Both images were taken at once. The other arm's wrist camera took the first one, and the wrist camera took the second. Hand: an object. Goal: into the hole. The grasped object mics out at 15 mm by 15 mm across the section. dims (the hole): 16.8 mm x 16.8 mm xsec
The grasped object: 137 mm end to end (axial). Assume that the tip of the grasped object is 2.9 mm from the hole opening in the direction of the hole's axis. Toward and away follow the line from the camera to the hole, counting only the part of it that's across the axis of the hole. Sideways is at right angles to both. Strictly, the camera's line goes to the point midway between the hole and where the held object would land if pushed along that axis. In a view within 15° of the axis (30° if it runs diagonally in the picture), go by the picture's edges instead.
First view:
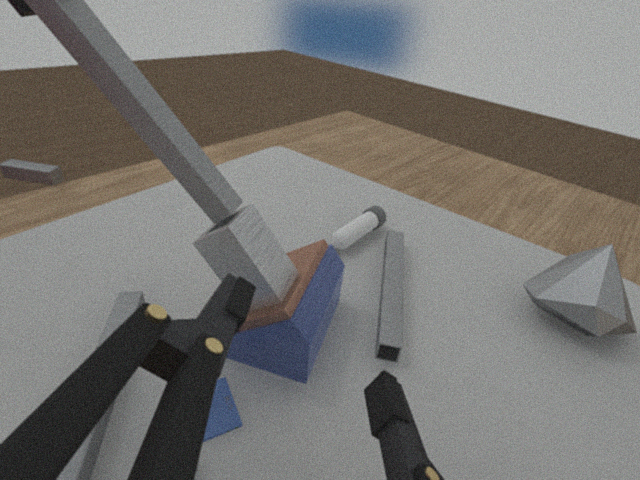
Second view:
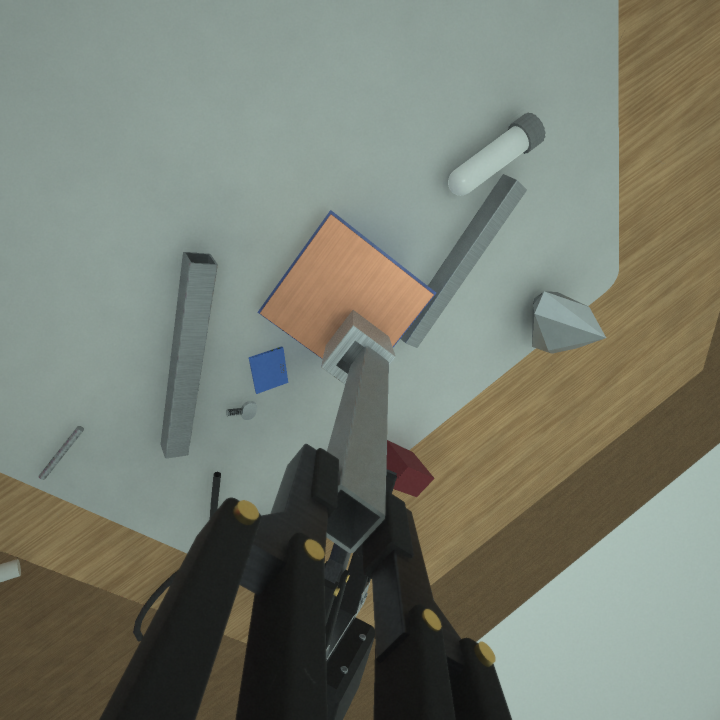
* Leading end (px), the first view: (228, 212)
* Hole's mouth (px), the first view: (222, 222)
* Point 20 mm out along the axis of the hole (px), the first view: (201, 192)
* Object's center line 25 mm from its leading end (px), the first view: (198, 176)
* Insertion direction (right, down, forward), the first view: [0.50, 0.80, 0.33]
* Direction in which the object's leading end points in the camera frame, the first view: [0.55, 0.75, 0.37]
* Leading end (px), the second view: (369, 364)
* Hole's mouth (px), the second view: (358, 362)
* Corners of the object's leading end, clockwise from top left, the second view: (366, 345), (389, 362), (372, 383), (349, 366)
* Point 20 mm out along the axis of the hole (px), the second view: (358, 373)
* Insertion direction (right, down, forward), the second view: [-0.01, -0.26, 0.97]
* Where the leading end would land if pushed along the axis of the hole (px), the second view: (369, 363)
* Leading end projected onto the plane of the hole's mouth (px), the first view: (231, 217)
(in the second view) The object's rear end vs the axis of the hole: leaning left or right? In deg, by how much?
5 deg left
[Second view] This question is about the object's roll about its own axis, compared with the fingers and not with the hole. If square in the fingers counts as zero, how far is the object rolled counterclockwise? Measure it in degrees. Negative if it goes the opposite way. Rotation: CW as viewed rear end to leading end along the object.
0
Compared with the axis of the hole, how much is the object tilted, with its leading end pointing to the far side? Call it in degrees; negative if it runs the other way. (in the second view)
-1
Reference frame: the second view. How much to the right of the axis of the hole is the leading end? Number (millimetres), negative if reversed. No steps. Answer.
+6
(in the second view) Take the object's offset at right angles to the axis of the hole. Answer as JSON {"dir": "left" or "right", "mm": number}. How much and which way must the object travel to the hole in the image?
{"dir": "left", "mm": 6}
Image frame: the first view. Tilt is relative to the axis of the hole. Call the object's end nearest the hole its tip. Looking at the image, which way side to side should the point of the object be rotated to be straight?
Left
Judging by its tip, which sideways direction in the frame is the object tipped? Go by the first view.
Right
